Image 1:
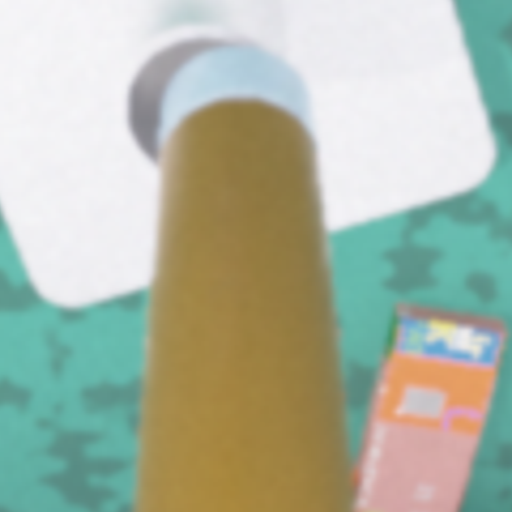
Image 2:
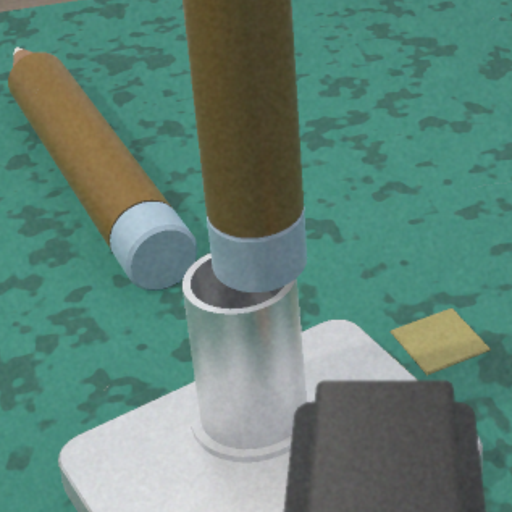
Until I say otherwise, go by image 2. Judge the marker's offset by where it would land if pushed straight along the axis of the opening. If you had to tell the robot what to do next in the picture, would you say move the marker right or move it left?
I'd say move it left.
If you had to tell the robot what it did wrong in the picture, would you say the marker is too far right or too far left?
I'd say it's too far right.
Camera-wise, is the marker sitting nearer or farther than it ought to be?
farther
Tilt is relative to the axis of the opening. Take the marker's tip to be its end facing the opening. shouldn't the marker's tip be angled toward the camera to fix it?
yes
